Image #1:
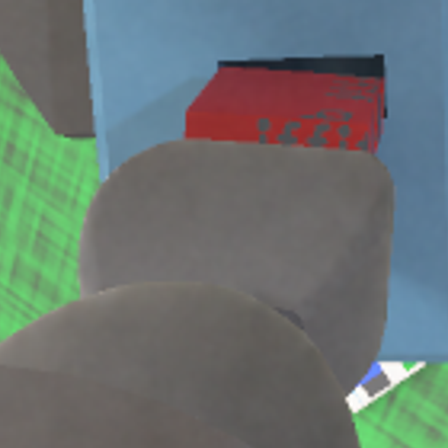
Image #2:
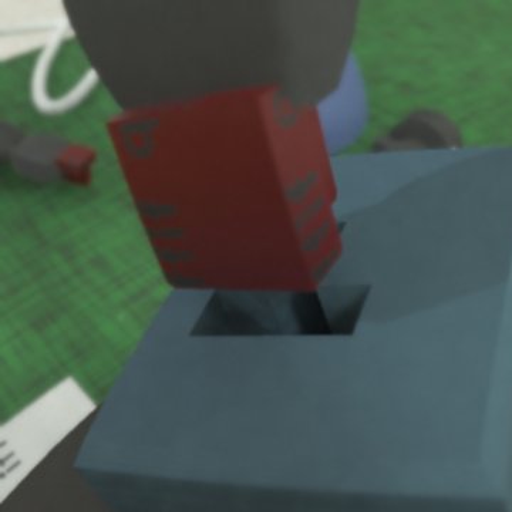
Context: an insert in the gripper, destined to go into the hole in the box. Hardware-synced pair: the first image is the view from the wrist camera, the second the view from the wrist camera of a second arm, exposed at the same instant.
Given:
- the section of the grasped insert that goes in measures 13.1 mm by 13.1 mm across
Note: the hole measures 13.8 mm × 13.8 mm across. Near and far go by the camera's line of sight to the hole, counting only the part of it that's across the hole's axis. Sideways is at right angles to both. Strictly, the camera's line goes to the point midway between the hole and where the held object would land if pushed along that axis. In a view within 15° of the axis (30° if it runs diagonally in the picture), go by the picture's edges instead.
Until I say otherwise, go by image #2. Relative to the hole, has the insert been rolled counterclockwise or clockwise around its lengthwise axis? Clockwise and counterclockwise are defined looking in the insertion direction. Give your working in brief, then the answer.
Across its tip, its midline runs from (219, 242) to (352, 240)
Matched to the hole, that would run from (214, 247) to (355, 235)
So it's rolled about 7° clockwise
Answer: Clockwise
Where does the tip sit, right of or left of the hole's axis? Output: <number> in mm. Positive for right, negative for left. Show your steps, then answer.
Tip at (281, 241), hole at (295, 274)
Gap along the axis ≈ 3.2 mm
Pushed straight in, it lands at (293, 274)
Its miss has a component of 2.5 px left
Scale that way ≈ 12.6 px/mm
Offset = 2.5 / 12.6 = 0.2 mm
Answer: -0.2
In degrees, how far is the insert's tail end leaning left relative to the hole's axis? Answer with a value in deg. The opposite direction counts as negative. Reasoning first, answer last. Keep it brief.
Tip at (281, 241)
10 mm back along its center line: (244, 118)
If it were straight, that would be at (243, 122)
The difference has a component of 2.6 px right
At about 14.46 px/mm, that's 2.6 / 14.46 = 0.2 mm
Its tail end leans asin(0.2 / 10) = 1° that way, so its tip points left
Answer: -1
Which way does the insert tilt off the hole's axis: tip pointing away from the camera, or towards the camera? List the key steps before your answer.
Tip at (281, 241)
10 mm back along its center line: (244, 118)
If it were straight, that would be at (243, 122)
The difference has a component of 3.9 px away from the camera
At about 4.9 px/mm, that's 3.9 / 4.9 = 0.8 mm
Its tail end leans asin(0.8 / 10) = 5° that way, so its tip points towards the camera
Answer: Towards
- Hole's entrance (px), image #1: (304, 139)
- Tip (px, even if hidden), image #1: (300, 147)
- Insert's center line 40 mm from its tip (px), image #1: (195, 359)
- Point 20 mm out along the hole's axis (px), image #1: (253, 202)
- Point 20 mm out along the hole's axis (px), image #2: (221, 28)
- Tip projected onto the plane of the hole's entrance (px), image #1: (307, 139)
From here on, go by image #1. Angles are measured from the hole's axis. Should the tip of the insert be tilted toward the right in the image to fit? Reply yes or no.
yes
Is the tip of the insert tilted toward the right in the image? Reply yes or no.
no
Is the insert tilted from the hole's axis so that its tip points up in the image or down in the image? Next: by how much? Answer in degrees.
Up, 4 degrees
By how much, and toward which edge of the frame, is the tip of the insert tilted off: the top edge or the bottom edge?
4° toward the top edge
